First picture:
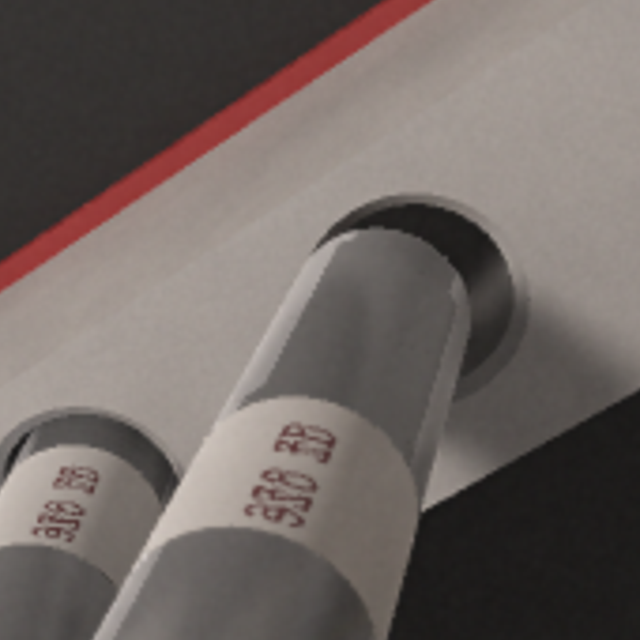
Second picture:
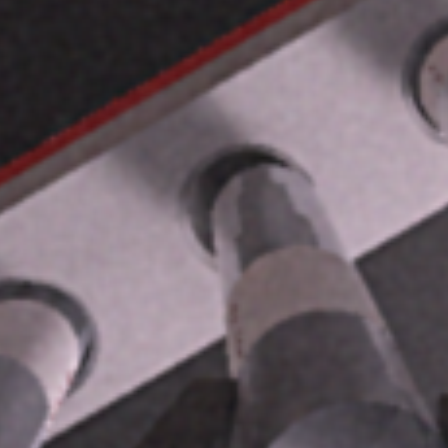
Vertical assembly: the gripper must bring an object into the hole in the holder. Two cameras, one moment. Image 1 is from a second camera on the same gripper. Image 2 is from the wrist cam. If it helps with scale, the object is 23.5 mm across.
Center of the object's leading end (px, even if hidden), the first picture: (381, 312)
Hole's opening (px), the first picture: (414, 304)
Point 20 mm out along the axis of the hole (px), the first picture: (410, 364)
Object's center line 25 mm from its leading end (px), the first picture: (349, 388)
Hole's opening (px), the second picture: (248, 212)
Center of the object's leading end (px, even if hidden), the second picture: (268, 218)
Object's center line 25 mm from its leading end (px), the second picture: (280, 256)
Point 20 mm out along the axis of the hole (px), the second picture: (245, 239)
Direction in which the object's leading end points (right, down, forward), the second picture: [-0.21, -0.21, 0.96]
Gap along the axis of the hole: 3.6 mm
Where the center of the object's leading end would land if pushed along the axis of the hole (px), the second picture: (268, 213)
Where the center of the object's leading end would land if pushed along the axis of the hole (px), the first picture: (382, 302)

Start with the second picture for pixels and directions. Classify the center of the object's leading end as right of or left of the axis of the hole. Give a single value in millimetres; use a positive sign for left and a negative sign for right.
-4.2

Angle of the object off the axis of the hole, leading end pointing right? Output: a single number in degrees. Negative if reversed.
-6.2

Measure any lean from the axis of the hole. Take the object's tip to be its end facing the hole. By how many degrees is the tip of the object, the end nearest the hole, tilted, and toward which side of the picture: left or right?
6.2° to the left

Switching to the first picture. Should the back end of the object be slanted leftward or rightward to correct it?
It should be slanted rightward.
